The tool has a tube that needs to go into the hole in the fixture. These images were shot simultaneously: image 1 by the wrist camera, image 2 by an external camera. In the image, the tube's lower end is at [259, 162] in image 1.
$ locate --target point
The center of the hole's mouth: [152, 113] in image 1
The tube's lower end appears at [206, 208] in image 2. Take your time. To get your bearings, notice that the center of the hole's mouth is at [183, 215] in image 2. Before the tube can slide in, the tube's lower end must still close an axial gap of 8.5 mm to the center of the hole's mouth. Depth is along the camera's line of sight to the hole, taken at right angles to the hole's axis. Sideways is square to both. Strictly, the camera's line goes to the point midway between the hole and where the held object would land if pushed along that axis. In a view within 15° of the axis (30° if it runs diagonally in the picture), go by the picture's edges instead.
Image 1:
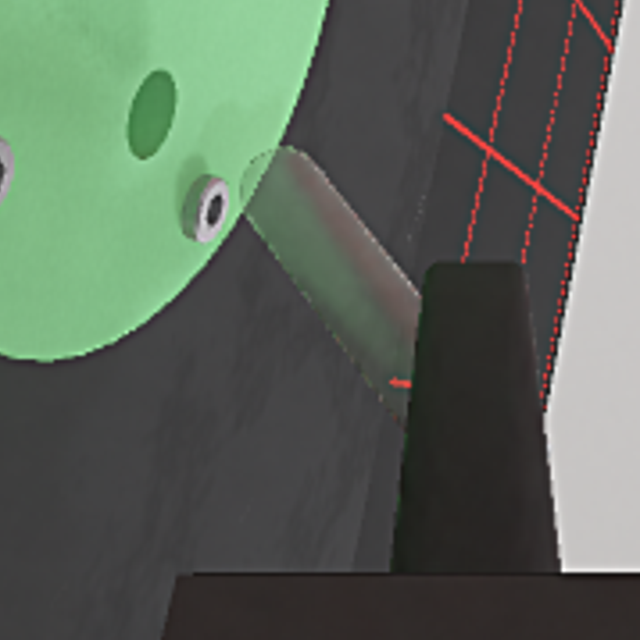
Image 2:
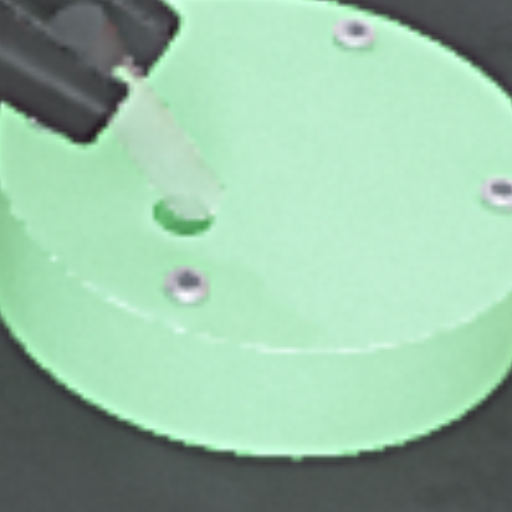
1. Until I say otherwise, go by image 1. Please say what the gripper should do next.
Swing the tube's rear end 32.2° up in the image and 13.3° away from the camera, pivoting on its tip. Move the tube 0.24 cm up in the image and 0.82 cm toward the camera. Then push it straight in.
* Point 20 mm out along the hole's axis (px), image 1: [341, 152]
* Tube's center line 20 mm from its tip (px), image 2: [138, 119]
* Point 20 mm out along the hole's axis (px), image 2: [200, 105]
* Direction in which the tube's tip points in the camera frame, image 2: [0.52, 0.62, 0.58]
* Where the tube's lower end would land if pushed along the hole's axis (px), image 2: [198, 254]
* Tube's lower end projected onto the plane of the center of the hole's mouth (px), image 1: [185, 146]
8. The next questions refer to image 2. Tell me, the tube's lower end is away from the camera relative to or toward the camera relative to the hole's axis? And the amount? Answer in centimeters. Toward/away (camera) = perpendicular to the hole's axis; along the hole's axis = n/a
0.80 cm toward
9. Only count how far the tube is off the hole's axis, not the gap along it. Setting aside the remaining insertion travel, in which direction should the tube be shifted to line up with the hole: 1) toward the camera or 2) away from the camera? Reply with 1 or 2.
2
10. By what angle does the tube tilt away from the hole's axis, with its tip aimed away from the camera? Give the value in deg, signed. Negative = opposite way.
11.0
